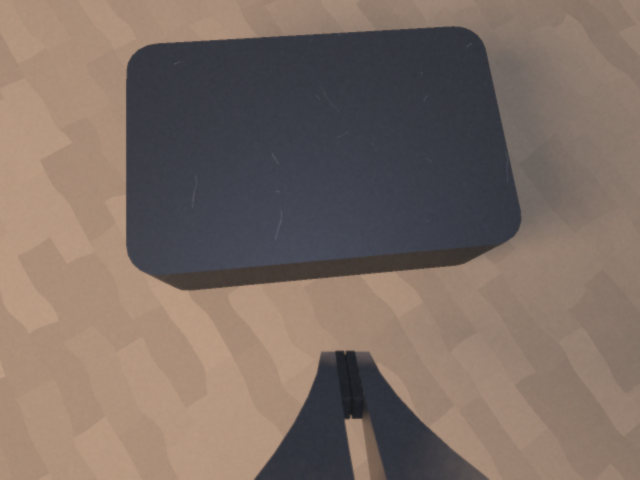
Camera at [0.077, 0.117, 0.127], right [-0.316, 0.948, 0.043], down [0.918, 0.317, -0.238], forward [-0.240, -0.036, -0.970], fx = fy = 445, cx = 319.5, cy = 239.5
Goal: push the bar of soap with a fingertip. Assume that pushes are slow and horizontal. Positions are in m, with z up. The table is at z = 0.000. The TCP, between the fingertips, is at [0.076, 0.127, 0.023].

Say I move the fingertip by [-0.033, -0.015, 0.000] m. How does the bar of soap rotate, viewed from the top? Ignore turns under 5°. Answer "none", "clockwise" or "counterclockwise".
none

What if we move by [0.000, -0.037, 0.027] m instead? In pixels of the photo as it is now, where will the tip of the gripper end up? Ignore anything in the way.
[153, 292]
